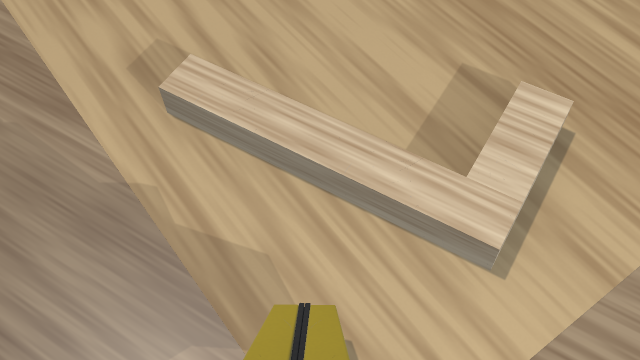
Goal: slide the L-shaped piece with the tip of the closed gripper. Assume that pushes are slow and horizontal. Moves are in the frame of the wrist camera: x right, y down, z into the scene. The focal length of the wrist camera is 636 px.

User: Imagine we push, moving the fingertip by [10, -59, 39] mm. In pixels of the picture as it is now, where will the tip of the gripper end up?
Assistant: [338, 124]

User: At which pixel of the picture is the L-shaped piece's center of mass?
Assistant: [378, 152]

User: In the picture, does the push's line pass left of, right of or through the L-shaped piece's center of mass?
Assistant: Left of it

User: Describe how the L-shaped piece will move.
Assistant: It slides, and turns clockwise by about 20° (seen from above).
